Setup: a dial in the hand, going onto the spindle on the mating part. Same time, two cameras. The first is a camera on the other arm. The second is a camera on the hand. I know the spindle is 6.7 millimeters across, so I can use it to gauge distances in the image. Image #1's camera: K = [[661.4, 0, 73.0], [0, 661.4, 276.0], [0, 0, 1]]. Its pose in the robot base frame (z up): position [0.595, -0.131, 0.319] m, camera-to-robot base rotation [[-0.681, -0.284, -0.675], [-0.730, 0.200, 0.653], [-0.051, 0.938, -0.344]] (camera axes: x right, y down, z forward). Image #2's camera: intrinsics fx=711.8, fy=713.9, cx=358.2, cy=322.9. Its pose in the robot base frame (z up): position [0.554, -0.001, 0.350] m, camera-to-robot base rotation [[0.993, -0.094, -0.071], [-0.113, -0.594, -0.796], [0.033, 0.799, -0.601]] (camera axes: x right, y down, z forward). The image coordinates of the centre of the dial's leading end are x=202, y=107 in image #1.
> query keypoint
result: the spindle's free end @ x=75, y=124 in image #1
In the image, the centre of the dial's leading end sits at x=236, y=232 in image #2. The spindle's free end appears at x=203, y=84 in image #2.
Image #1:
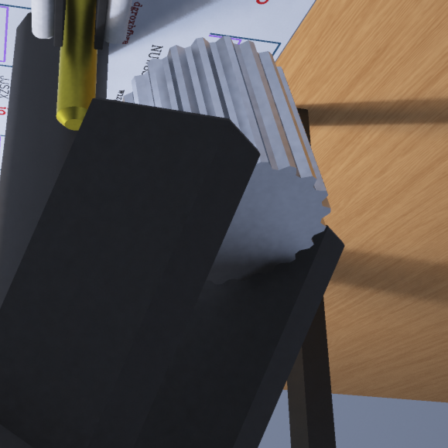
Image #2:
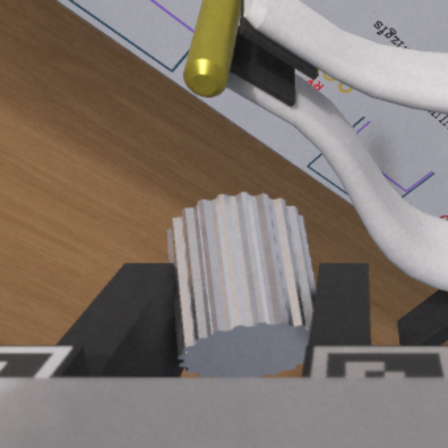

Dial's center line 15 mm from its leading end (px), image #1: x=220, y=183
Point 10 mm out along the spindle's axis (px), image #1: x=72, y=177
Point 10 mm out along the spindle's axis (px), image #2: x=194, y=125

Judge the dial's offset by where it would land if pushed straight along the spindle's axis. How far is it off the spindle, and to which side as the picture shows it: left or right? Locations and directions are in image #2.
9 mm to the right

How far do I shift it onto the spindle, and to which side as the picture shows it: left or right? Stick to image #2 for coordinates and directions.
9 mm to the left
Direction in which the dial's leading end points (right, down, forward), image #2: [-0.18, -0.90, 0.39]
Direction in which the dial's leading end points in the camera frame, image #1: [-0.05, -0.82, 0.58]
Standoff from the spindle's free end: 6 mm
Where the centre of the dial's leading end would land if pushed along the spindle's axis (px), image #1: x=201, y=70

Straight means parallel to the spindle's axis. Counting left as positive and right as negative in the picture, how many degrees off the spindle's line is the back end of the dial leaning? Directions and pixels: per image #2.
-14°

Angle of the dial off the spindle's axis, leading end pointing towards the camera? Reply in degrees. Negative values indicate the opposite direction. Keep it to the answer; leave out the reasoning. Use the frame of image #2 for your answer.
11

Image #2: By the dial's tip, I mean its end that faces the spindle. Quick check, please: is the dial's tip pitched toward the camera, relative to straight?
Yes
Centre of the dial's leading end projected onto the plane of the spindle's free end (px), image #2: x=240, y=206

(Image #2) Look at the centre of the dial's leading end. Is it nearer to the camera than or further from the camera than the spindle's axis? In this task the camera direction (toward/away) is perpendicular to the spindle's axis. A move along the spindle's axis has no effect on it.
Further

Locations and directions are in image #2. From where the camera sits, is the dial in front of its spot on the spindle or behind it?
behind
